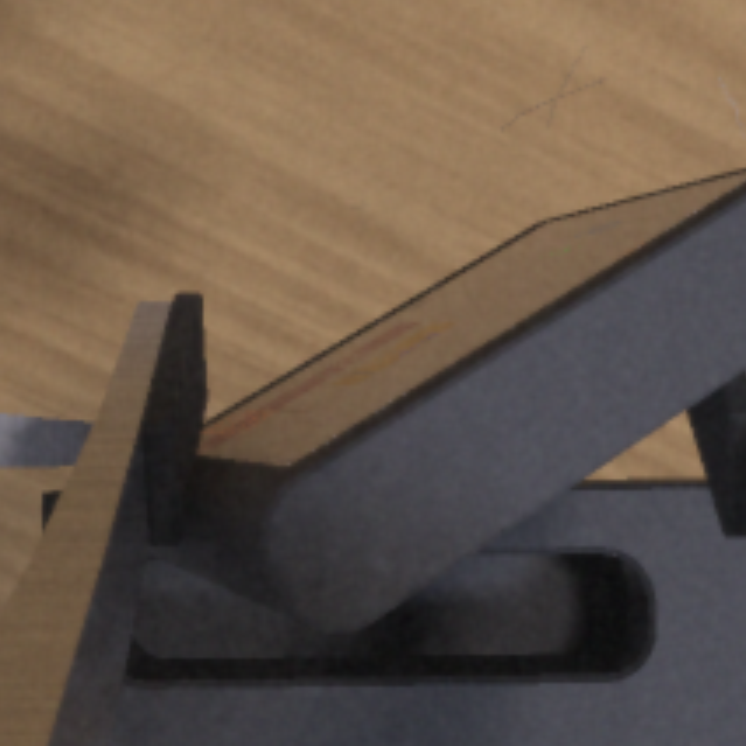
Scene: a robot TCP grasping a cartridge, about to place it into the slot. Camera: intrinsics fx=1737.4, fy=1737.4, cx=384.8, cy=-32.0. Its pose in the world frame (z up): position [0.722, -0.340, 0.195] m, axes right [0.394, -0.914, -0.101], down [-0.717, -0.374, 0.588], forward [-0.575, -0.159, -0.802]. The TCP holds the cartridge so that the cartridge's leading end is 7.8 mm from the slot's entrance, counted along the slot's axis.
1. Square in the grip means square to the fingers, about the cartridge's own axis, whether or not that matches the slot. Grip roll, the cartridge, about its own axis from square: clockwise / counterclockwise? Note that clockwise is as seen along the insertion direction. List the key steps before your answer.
Across its leading end, its midline runs from (350, 334) to (401, 428)
Square in the fingers, that would run from (375, 327) to (376, 436)
So it's rolled about 29° counterclockwise
So: counterclockwise
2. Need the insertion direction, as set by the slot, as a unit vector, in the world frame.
[-0.74, -0.26, -0.62]
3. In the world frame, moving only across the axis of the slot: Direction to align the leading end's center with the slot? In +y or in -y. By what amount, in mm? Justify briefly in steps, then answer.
Move right ≈ -0.2 mm, along [0.40, -0.91, -0.09]
Move down in the image ≈ 20.4 mm, along [-0.54, -0.32, 0.78]
y: -0.2 × -0.91 + 20.4 × -0.32 = -6.3 mm
So: -y, 6.3 mm
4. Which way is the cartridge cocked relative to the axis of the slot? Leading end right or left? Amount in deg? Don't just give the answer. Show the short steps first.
Leading end at (375, 381)
30 mm back along its center line: (496, 375)
If it were straight, that would be at (367, 368)
The difference has a component of 129.0 px right
At about 13.82 px/mm, that's 129.0 / 13.82 = 9.3 mm
Its rear end leans asin(9.3 / 30) = 18° that way, so its leading end points left
So: left, 18 deg
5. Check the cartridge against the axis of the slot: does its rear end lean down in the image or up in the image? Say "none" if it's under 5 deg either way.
none
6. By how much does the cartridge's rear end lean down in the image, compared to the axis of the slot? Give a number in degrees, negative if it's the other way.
1
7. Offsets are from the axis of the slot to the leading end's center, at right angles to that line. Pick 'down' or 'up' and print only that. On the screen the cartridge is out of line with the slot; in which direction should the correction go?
down
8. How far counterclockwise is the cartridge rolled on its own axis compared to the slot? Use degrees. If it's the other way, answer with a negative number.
29
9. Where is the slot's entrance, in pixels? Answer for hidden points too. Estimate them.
(374, 617)
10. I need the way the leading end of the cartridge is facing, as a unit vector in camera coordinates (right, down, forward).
[-0.30, 0.23, 0.93]
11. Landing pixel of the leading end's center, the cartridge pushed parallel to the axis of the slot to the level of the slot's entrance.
(377, 383)
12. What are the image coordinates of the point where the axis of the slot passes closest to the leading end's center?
(372, 626)
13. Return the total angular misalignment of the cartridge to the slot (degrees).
18 deg
